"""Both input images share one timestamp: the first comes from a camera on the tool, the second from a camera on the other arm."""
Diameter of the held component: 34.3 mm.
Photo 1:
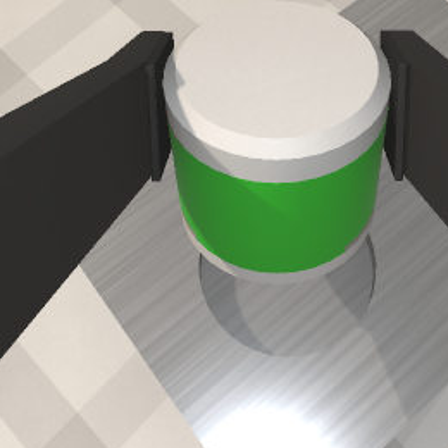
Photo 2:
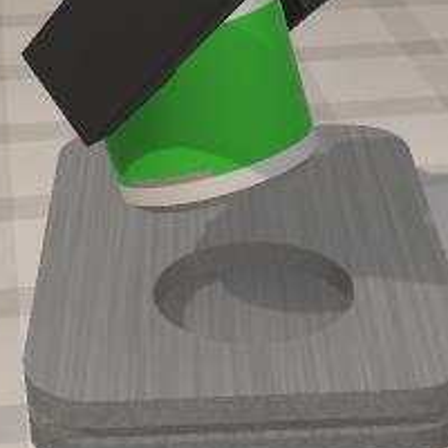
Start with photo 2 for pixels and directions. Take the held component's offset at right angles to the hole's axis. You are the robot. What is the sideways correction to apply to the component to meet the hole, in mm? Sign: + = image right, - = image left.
+5.0 mm

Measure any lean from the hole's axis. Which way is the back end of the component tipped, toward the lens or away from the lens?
Away from the lens

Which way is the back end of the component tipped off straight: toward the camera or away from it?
The back end is tipped away from the camera.

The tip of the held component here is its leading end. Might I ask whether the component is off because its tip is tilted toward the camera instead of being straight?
Yes

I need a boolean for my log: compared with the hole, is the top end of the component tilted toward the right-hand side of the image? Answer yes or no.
no

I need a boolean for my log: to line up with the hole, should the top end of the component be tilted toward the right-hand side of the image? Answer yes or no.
yes

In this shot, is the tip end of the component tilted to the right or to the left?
It's tilted to the right.

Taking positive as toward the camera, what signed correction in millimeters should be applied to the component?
+1.0 mm

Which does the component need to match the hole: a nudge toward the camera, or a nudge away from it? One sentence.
It needs a nudge toward the camera.
